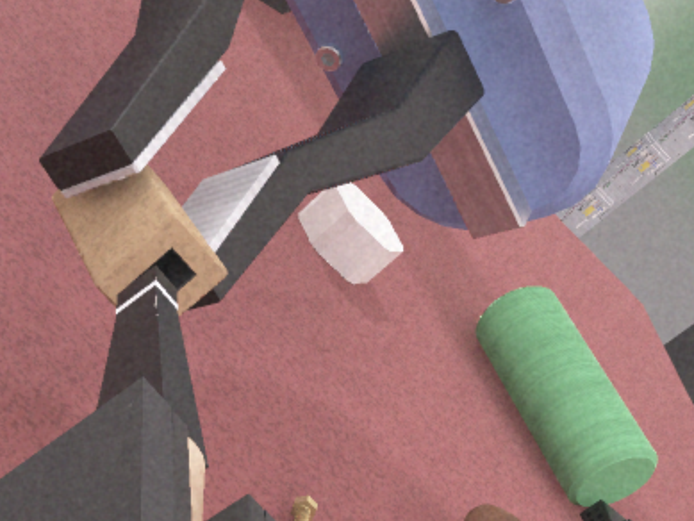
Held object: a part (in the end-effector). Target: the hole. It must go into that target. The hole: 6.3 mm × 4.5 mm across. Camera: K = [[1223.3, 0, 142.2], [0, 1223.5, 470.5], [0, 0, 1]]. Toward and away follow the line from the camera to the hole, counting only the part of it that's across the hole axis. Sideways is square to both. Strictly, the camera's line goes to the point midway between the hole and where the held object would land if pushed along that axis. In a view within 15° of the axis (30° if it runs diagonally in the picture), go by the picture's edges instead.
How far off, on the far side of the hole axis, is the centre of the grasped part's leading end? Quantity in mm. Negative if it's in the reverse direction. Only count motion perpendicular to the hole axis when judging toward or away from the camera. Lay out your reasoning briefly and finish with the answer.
Tip at (147,290), hole at (162,279)
Gap along the axis ≈ 7.1 mm
Pushed straight in, it lands at (132,265)
Its miss has a component of 28.7 px closer to the camera
Scale that way ≈ 7.62 px/mm
Offset = 28.7 / 7.62 = 3.8 mm
=> -3.8
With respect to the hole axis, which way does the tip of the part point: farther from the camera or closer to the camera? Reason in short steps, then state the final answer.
Tip at (147,290)
10 mm back along its center line: (146,330)
If it were straight, that would be at (170,331)
The difference has a component of 11.0 px closer to the camera
At about 8.25 px/mm, that's 11.0 / 8.25 = 1.3 mm
Its back end leans asin(1.3 / 10) = 7° that way, so its tip points farther from the camera
=> farther
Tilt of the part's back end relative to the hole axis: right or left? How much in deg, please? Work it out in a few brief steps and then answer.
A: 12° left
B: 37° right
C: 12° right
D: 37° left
Tip at (147,290)
10 mm back along its center line: (146,330)
If it were straight, that would be at (170,331)
The difference has a component of 20.0 px left
At about 9.59 px/mm, that's 20.0 / 9.59 = 2.1 mm
Its back end leans asin(2.1 / 10) = 12° that way, so its tip points right
=> A
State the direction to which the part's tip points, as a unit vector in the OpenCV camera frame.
[0.01, -0.54, 0.84]
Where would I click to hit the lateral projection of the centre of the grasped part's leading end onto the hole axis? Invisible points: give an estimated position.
(178,306)
